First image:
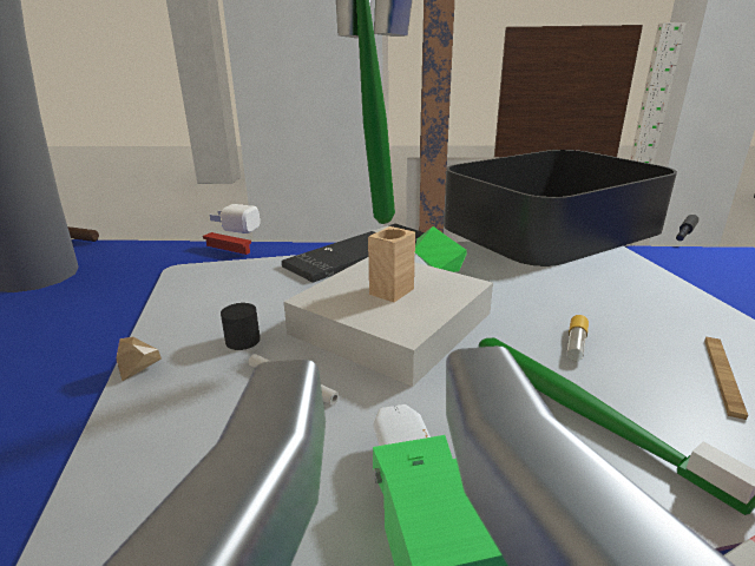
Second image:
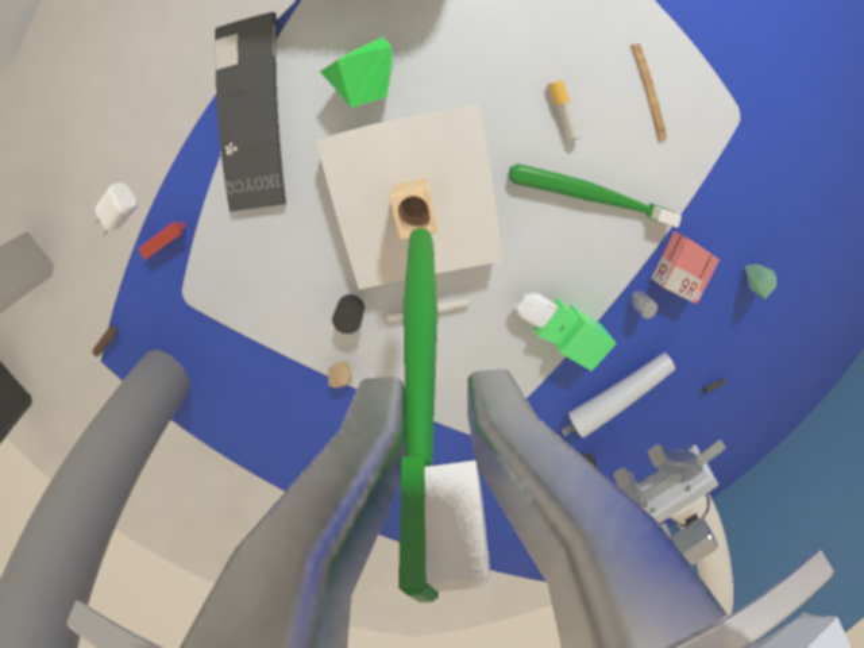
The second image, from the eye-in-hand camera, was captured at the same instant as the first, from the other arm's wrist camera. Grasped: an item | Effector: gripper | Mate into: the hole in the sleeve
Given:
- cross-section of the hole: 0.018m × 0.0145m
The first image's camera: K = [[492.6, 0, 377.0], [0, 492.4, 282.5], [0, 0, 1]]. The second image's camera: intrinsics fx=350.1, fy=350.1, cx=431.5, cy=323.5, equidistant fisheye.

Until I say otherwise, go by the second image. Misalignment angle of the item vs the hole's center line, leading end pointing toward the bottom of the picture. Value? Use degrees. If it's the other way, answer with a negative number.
-6
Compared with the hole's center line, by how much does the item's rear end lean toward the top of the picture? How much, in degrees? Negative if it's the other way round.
-6
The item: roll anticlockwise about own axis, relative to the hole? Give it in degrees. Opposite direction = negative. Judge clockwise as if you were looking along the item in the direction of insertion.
1
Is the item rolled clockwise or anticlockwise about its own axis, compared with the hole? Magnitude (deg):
1° anticlockwise
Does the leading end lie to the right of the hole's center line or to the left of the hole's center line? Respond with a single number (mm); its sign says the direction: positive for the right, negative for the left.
3
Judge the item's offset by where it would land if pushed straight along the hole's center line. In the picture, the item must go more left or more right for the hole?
More left
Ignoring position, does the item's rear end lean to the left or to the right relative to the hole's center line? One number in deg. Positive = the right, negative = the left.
-2
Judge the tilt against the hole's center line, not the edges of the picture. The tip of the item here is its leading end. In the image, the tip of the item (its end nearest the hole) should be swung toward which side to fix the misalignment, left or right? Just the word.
left
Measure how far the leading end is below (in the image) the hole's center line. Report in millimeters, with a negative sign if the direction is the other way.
9
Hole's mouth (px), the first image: (391, 233)
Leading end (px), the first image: (385, 221)
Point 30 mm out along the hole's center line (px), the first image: (392, 183)
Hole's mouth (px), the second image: (414, 214)
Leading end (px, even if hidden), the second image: (421, 238)
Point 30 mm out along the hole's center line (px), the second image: (413, 231)
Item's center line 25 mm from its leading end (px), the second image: (421, 263)
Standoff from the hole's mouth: 11 mm
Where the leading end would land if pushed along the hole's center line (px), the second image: (421, 232)
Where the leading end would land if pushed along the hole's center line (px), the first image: (385, 239)
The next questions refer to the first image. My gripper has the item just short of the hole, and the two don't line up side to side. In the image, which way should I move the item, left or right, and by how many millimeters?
Right, 4 mm
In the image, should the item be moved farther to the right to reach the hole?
Yes
